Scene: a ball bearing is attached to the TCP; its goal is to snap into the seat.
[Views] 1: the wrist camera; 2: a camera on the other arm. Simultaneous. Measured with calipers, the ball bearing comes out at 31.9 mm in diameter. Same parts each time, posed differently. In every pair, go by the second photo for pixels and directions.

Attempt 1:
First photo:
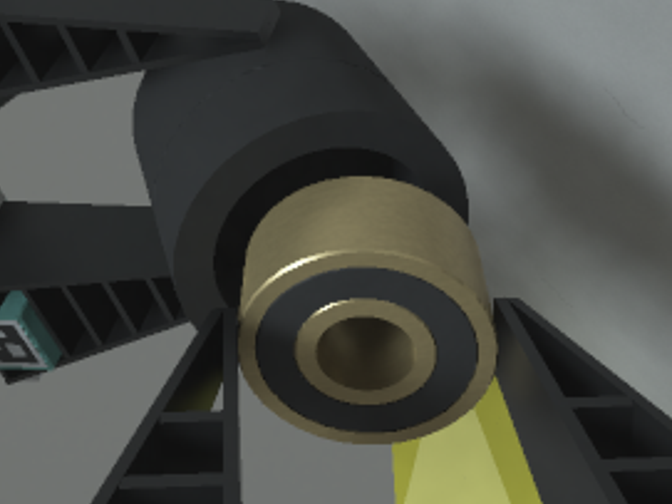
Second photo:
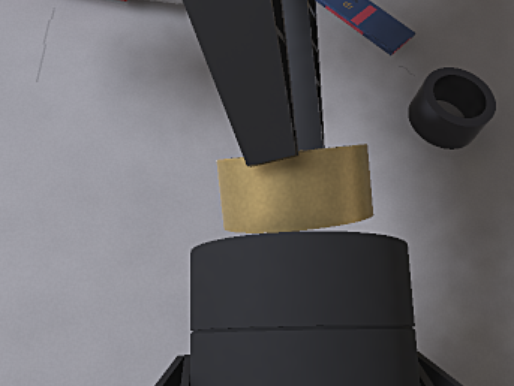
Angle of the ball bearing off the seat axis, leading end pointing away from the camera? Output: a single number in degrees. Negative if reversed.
19
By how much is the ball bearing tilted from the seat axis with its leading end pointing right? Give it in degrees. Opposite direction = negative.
3
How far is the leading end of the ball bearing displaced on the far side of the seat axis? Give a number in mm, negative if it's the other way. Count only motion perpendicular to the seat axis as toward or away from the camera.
2.8
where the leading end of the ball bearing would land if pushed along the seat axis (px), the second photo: (299, 253)
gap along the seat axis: 7.1 mm

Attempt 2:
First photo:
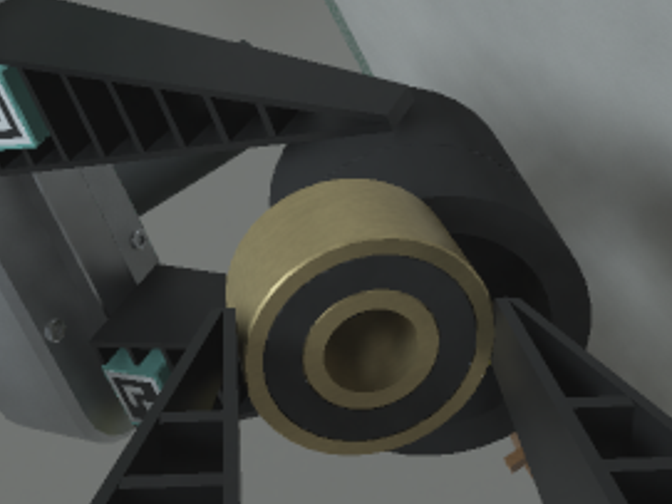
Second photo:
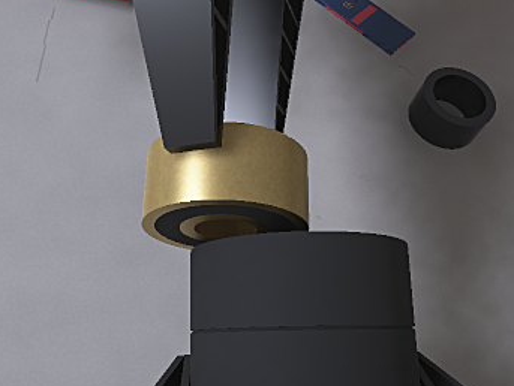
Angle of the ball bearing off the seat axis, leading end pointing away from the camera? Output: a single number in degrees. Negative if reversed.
-8
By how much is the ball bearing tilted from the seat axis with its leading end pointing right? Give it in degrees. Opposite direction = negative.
-2
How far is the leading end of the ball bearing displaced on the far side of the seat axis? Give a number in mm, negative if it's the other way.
-10.6
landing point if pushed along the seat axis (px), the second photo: (225, 244)
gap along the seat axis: 2.8 mm

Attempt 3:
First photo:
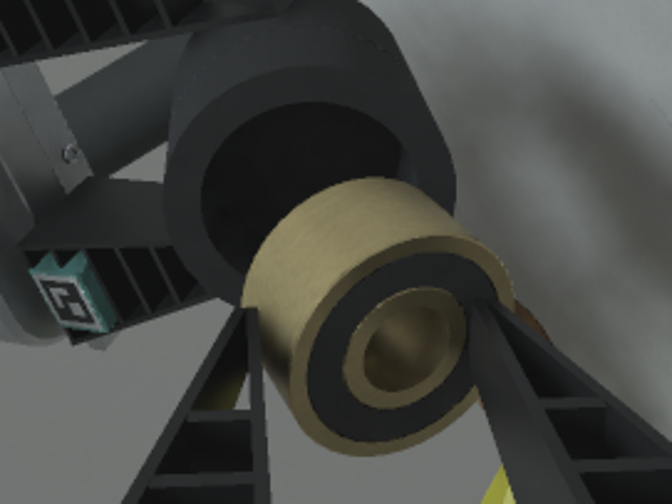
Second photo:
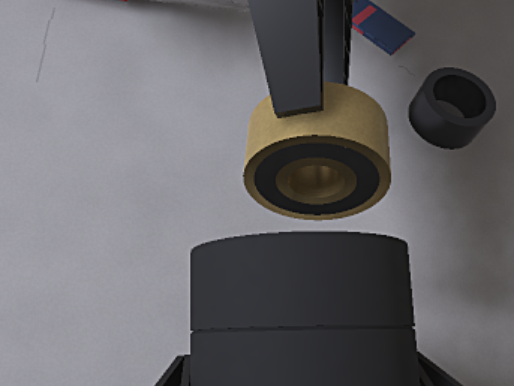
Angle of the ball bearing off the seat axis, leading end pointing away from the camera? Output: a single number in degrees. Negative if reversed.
-20
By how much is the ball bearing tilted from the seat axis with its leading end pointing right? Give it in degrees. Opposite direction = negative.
-4
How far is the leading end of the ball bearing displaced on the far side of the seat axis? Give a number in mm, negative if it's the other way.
3.4
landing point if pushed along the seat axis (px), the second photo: (319, 252)
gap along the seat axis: 15.6 mm

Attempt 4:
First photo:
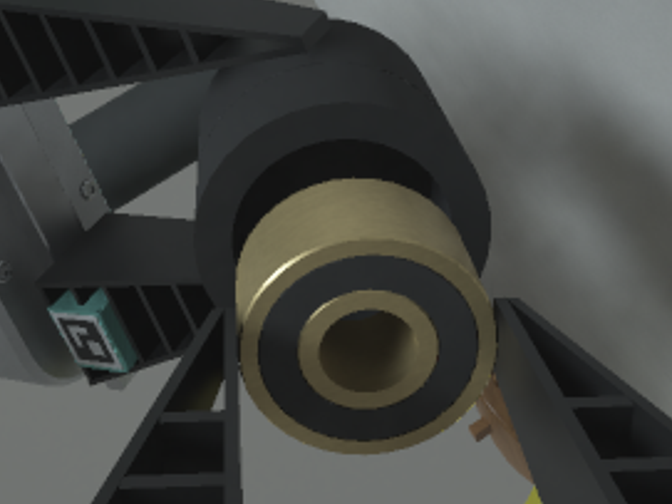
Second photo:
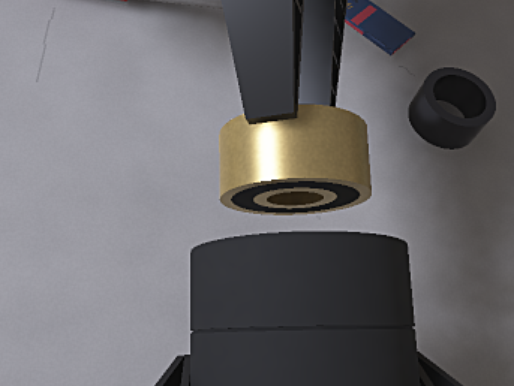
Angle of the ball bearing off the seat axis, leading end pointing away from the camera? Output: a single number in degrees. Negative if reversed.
0
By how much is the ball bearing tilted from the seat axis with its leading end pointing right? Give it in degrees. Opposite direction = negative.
0
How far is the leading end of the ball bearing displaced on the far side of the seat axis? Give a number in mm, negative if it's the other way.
0.0
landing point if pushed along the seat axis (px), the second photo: (297, 251)
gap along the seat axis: 11.2 mm
